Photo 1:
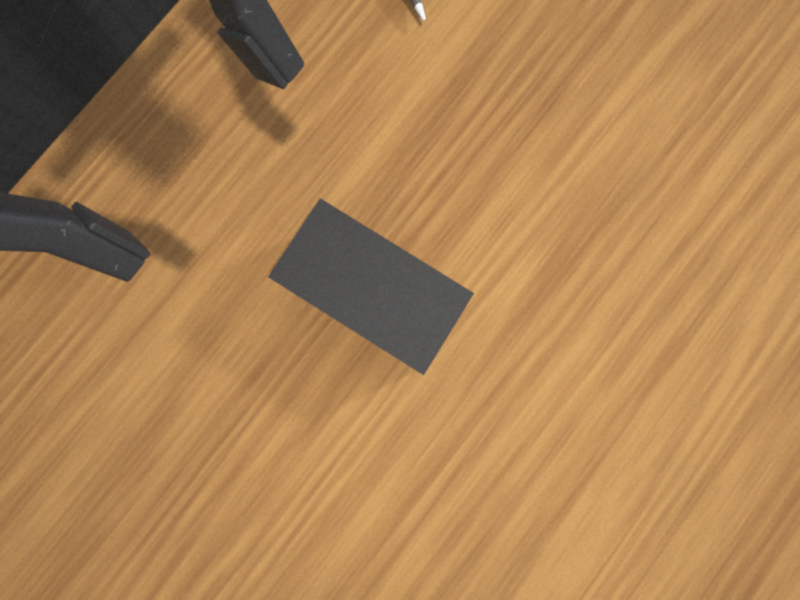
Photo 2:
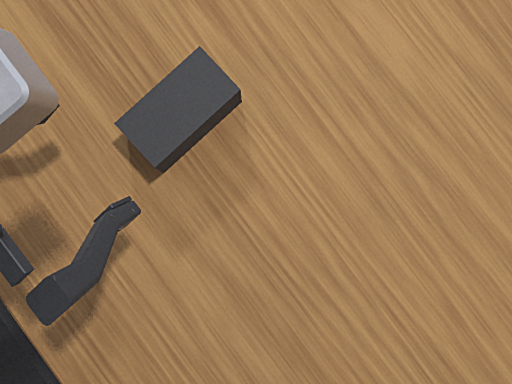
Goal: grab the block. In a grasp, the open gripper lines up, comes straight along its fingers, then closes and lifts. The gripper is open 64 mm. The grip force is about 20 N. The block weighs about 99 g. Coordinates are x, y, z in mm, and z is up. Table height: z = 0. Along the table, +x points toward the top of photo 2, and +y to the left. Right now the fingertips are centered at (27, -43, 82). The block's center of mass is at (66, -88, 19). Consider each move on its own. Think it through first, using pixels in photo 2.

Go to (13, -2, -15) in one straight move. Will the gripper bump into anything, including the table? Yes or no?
Path of the gripper's tip: (86, 158) to (65, 195)
Height above the table: 82 mm to -15 mm
After 86 mm, a finger hits the table at (94, 238).
Answer: Yes

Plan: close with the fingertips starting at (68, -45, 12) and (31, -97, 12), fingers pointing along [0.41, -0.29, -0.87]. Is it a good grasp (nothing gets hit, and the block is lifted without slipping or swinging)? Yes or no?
Open fingertips: (118, 111) and (194, 166)
Their height above the table: 12 mm
Way in: clear.
The fingers overlap it by 31 mm from their tips.
Width at the pads: 41 mm
Once gripped, the pads press on it about 5° from head-on.
Weight: about 99 g
Center of mass: (181, 112)
The pads can hold that.
Answer: Yes
